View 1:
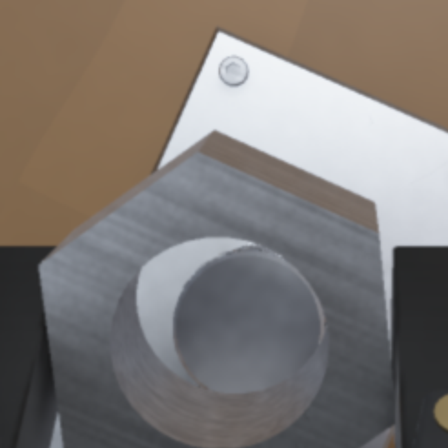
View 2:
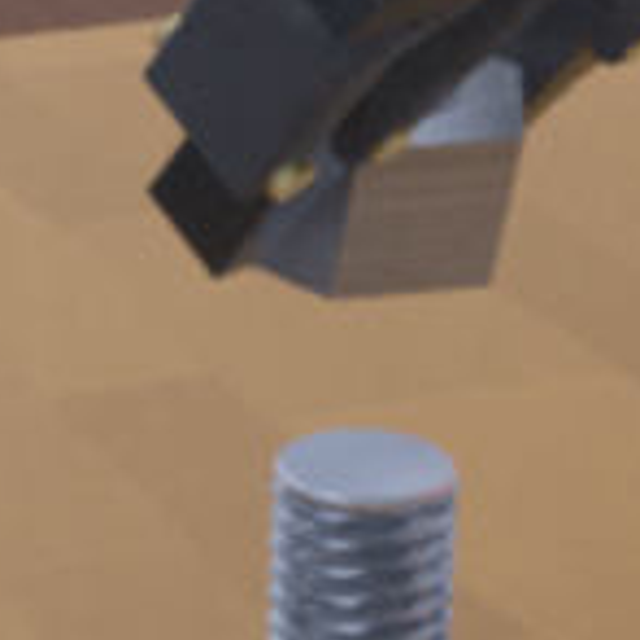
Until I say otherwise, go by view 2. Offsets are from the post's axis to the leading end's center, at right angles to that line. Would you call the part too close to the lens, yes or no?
No

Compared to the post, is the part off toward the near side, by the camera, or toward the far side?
Toward the far side, 3.2 mm.

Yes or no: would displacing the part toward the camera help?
Yes

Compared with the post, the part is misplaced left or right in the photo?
Left

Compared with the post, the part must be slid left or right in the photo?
Right

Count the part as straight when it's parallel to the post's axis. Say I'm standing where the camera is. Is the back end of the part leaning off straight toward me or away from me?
Toward

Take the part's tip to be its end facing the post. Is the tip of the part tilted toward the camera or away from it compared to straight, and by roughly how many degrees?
Away from the camera, 6°

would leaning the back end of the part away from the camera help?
yes

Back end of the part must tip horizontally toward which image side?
Left

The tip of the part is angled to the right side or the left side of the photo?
It is angled to the left side.
